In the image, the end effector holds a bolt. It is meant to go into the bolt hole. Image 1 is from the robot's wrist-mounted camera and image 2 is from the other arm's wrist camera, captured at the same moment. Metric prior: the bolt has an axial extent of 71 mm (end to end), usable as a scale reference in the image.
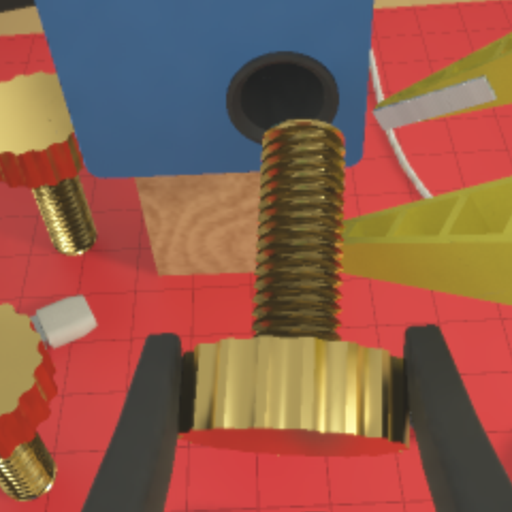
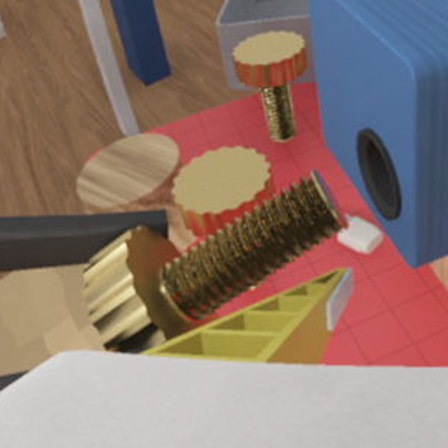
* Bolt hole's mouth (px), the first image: [282, 104]
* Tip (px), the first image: [303, 138]
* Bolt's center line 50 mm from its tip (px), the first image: [295, 346]
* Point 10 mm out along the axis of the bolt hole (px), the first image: [283, 130]
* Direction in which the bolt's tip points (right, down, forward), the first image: [0.06, -0.95, 0.29]
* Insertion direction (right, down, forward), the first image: [0.01, -0.79, 0.62]
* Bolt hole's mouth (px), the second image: [375, 175]
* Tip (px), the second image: [332, 198]
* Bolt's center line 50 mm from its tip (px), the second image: [189, 288]
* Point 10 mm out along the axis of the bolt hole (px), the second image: [343, 186]
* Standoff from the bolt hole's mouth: 15.2 mm
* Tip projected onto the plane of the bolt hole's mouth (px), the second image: [381, 181]
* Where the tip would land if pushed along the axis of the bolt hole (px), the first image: [301, 98]
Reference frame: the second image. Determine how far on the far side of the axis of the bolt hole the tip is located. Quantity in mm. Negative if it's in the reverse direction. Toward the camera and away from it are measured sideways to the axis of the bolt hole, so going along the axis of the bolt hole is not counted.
-4.5
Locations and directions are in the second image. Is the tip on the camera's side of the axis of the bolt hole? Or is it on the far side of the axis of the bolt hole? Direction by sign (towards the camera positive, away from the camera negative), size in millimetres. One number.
+4.5
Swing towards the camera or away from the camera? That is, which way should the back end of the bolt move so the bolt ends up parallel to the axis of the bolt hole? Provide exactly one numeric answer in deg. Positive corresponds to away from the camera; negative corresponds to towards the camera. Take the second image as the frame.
-18
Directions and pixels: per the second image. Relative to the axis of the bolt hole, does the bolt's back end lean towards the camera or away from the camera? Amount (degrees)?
Away, 18°
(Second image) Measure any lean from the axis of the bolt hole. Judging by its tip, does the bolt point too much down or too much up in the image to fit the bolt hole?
up
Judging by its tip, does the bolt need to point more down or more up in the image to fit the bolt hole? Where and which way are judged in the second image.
down
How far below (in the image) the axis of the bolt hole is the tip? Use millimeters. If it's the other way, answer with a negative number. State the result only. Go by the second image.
+2.1
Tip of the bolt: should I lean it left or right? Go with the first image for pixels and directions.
Left.
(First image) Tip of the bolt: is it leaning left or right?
Right.
